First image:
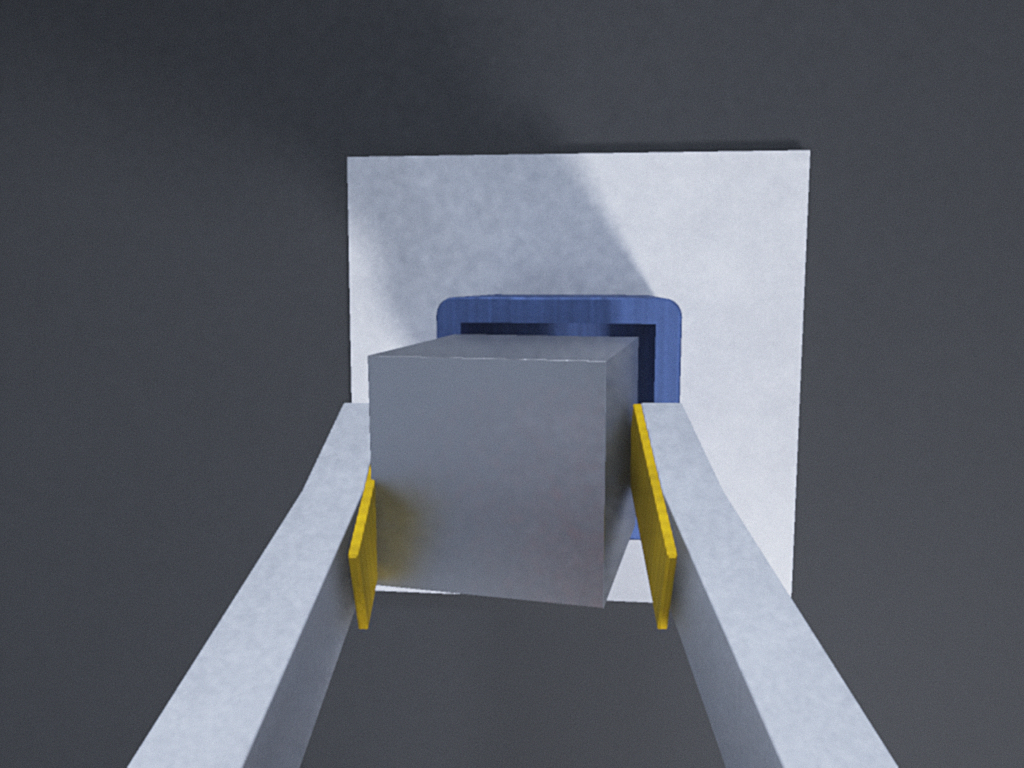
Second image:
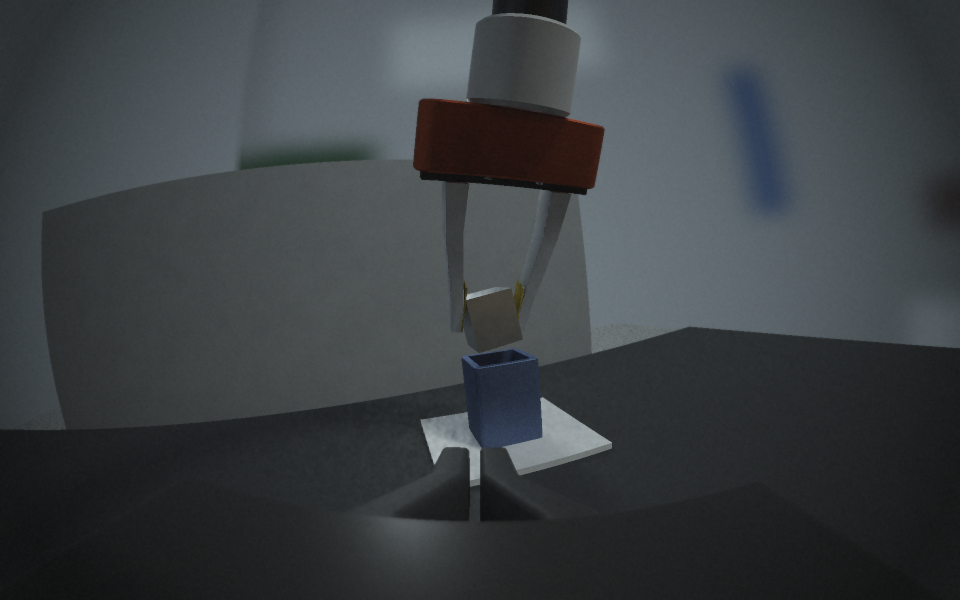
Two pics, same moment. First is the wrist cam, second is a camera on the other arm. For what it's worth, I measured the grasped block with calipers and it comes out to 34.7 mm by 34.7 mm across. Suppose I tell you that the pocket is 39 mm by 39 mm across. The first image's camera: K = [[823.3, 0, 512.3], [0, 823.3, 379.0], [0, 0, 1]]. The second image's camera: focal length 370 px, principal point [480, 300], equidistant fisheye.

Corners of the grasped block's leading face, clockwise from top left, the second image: [467, 344], [507, 332], [523, 339], [478, 353]
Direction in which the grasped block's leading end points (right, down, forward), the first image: [0.26, -0.13, 0.96]
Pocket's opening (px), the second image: [497, 357]
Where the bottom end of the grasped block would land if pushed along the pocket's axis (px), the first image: [548, 417]
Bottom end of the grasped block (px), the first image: [544, 427]
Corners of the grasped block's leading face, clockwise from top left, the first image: [455, 334], [638, 337], [635, 524], [457, 510]
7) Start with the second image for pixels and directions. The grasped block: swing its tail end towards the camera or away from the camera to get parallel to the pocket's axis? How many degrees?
4° away
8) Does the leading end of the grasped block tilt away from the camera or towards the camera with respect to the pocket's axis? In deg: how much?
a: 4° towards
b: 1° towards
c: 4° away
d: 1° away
c
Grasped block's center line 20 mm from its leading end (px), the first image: [517, 450]
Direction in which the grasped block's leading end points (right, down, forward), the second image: [0.23, 0.97, 0.12]
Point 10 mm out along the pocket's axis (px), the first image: [553, 428]
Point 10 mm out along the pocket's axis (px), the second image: [496, 344]
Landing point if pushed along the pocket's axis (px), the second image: [495, 357]
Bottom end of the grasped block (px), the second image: [494, 342]
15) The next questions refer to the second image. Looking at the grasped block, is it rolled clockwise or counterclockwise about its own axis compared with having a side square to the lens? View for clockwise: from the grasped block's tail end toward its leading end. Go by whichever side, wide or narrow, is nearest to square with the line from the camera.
Counterclockwise
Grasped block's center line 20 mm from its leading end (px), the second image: [488, 317]
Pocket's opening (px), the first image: [556, 419]
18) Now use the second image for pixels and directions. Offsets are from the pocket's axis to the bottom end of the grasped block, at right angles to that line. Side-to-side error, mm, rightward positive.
-1.6 mm
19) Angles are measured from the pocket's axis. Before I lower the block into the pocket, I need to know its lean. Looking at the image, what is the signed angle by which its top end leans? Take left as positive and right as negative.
8°
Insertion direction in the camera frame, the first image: [0.11, -0.11, 0.99]
